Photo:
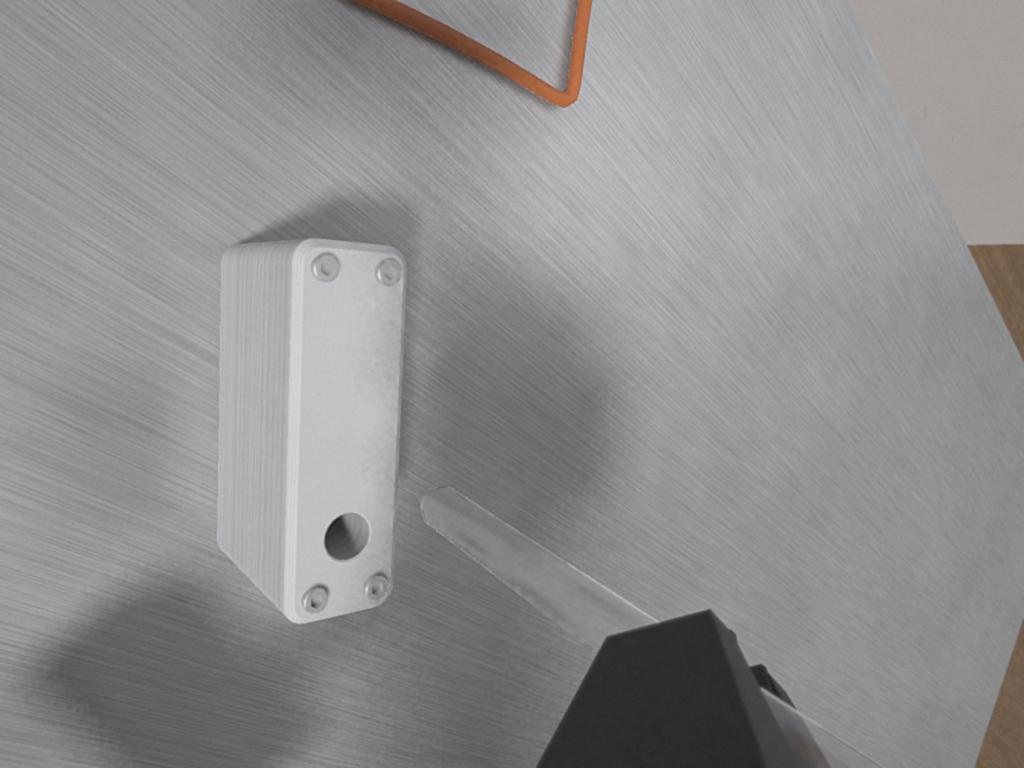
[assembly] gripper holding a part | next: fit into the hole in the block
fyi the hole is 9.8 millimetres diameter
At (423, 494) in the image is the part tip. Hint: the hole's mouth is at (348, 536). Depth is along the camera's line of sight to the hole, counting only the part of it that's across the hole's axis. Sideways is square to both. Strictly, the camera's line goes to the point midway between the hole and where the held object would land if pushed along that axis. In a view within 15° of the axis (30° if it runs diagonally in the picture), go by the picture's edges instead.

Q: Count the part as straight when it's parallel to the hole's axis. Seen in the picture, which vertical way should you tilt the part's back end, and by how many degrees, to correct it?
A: Up, 5°
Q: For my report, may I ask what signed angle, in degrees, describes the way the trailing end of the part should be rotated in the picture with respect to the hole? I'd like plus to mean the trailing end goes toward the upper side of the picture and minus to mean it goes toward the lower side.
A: +5°
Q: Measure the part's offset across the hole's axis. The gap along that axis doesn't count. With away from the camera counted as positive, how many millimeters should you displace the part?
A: -8 mm
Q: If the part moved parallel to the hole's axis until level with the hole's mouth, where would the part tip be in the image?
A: (414, 490)
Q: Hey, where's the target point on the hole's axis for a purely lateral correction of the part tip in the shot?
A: (355, 541)
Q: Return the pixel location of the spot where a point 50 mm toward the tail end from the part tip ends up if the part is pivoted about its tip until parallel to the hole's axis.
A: (586, 573)
